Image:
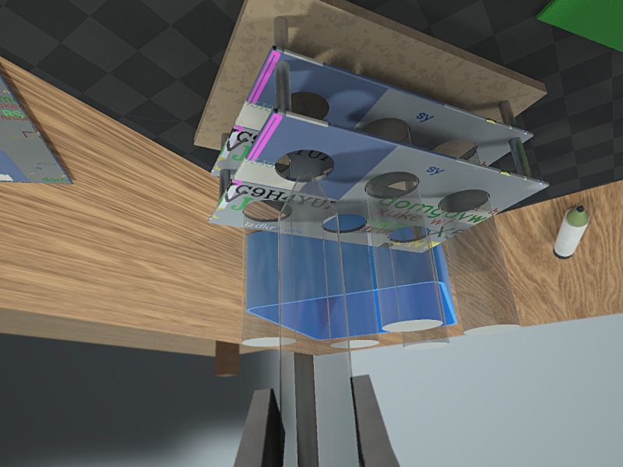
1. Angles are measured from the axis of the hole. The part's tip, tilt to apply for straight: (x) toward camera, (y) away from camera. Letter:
x
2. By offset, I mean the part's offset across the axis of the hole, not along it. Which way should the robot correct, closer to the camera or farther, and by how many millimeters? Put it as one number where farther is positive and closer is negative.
-4 mm
